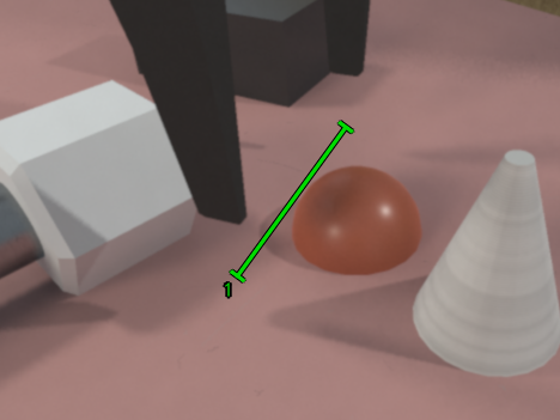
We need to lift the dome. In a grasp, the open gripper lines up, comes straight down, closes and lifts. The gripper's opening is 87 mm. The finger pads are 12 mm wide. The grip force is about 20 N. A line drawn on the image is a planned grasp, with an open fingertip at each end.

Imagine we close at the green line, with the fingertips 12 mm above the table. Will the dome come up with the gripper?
No
